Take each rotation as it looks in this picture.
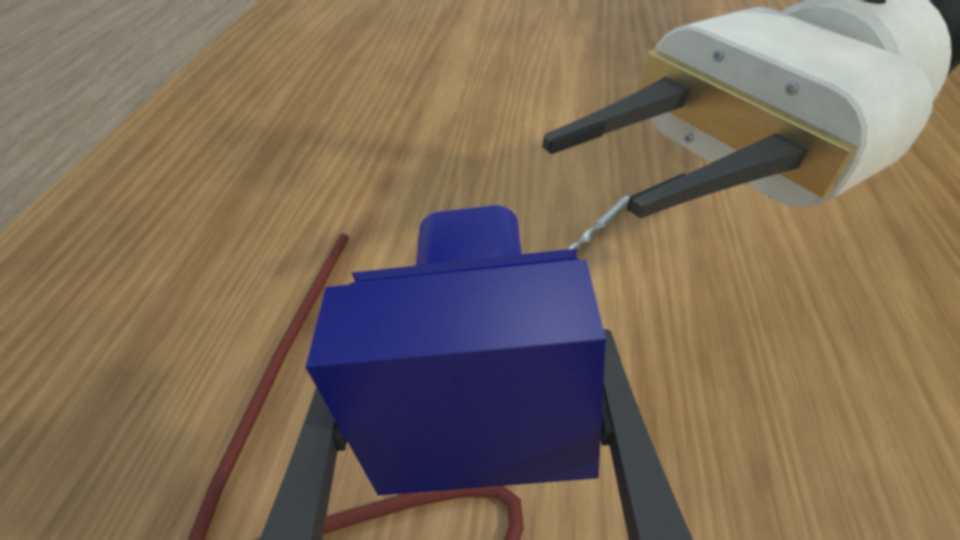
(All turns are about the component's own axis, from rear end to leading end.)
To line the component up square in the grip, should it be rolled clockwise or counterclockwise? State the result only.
clockwise

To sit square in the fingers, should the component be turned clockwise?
yes
